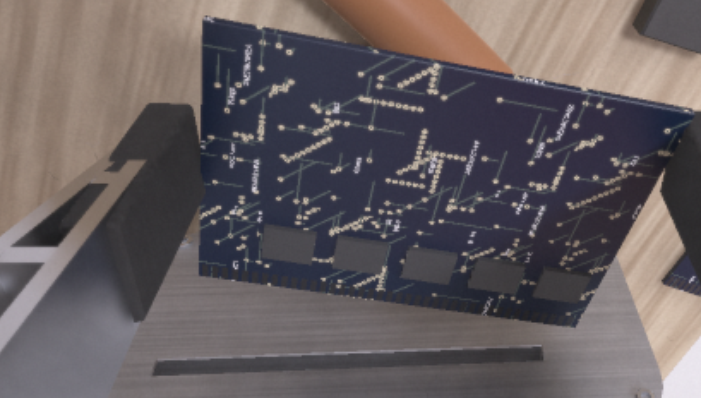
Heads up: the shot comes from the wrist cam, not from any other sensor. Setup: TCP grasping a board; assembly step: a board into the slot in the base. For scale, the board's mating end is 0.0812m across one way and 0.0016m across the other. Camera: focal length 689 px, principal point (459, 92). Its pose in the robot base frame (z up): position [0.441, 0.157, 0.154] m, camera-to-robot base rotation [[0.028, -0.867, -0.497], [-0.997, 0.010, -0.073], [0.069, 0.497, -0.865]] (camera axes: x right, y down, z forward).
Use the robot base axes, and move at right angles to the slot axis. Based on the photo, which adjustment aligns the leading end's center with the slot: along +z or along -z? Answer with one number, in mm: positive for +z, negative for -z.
+4.5
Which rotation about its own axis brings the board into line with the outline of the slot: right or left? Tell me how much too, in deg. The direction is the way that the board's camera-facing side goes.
Right, 3 degrees
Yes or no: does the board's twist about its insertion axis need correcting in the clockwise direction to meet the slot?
No
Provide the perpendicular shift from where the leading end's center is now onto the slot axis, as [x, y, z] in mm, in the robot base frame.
[0.0, 9.2, 4.5]
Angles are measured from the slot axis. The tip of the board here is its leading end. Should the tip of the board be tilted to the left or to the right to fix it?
The tip should be tilted to the right.
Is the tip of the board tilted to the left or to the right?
The tip is tilted to the left.
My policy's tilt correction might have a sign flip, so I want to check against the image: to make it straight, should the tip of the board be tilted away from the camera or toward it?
The tip should be tilted toward the camera.
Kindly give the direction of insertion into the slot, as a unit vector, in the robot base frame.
[-1.00, 0.00, 0.00]
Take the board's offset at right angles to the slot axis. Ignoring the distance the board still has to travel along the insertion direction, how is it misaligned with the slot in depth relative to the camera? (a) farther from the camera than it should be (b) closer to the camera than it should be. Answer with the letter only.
a
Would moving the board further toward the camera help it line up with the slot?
Yes
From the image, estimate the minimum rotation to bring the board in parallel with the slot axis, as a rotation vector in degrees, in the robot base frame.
[0, 8, 11]
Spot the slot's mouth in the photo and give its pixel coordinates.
(352, 359)
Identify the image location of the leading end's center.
(394, 300)
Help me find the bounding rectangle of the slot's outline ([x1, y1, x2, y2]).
[151, 345, 543, 375]
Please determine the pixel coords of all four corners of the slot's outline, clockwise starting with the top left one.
(157, 359), (541, 345), (543, 359), (151, 375)
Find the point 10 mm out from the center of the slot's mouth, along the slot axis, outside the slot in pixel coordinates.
(350, 327)
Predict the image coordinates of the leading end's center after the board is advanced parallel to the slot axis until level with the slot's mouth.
(395, 341)
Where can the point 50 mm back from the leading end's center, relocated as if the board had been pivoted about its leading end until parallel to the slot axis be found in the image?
(389, 98)
